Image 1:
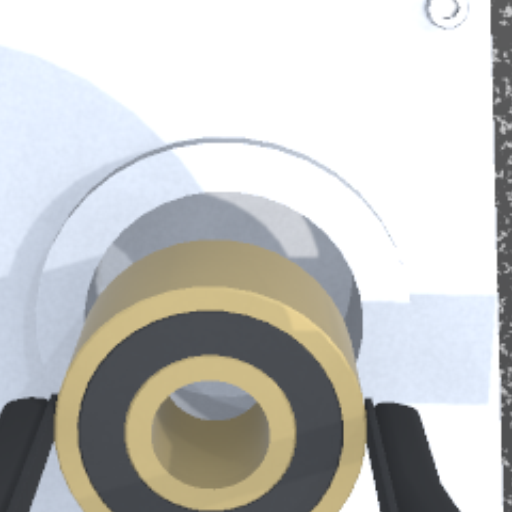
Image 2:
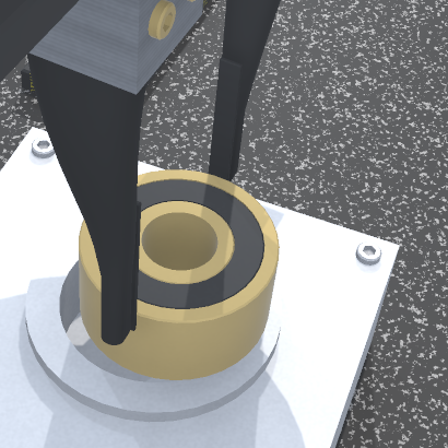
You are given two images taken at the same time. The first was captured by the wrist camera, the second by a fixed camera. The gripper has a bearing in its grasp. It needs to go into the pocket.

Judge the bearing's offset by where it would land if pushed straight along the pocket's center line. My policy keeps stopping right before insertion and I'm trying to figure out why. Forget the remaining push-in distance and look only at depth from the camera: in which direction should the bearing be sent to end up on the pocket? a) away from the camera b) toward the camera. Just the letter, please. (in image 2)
a
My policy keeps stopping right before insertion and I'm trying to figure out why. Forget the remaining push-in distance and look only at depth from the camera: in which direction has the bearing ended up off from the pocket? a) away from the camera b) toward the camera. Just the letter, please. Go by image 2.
b
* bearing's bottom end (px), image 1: (215, 372)
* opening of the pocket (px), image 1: (223, 325)
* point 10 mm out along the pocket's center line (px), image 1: (221, 356)
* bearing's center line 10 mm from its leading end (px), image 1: (212, 406)
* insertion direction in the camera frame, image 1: [0.00, -0.25, 0.97]
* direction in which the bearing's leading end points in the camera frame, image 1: [0.00, -0.25, 0.97]
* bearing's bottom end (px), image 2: (175, 300)
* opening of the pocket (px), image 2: (155, 302)
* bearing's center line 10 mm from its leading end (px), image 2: (177, 267)
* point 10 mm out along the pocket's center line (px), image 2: (157, 269)
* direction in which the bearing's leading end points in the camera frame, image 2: [-0.10, 0.69, 0.72]
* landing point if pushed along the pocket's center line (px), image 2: (173, 314)
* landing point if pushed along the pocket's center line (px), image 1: (216, 357)
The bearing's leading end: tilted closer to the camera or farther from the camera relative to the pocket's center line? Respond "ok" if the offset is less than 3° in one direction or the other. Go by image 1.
ok
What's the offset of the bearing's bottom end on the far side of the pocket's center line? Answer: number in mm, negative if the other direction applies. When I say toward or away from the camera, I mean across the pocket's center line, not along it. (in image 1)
4.6
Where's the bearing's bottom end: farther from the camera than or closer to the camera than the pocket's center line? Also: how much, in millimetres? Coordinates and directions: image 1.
4.6 mm farther
